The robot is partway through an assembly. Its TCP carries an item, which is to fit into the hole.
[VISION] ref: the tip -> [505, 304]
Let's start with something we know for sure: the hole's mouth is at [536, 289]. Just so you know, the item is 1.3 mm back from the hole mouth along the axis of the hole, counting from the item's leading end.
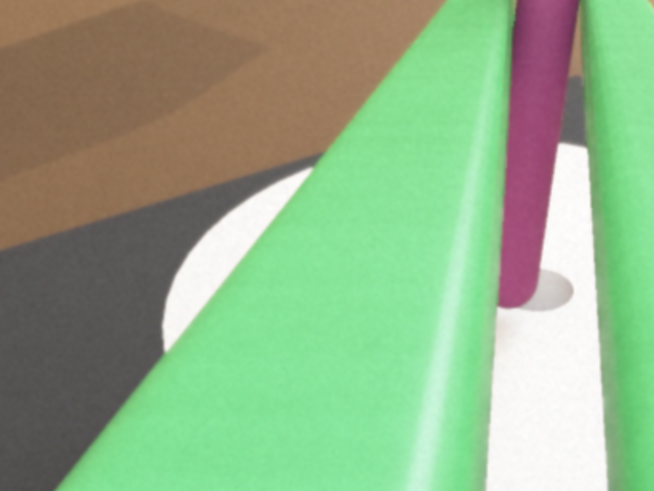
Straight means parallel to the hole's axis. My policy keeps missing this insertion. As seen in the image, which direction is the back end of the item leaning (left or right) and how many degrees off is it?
Right, 6 degrees
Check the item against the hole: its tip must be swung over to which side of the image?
Right
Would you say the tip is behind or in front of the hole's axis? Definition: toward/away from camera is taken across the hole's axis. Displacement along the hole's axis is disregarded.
In front
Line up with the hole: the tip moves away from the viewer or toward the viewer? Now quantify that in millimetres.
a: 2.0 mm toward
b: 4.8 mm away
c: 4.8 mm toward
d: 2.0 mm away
b
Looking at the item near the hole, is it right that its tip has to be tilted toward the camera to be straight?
No
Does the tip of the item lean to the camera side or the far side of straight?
It leans to the camera side, by 4°.
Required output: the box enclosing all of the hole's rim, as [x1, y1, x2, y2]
[499, 267, 574, 311]
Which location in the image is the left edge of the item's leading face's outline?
[492, 302]
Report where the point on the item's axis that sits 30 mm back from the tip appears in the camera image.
[540, 55]
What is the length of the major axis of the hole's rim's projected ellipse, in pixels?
75 px
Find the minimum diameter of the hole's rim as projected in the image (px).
44 px
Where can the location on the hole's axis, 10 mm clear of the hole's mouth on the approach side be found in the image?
[539, 214]
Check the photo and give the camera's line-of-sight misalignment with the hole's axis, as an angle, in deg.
55 degrees
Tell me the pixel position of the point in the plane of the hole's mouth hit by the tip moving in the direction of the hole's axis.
[505, 313]
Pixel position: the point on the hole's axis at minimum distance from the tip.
[537, 280]
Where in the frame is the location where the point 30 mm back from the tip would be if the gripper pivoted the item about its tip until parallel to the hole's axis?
[511, 60]
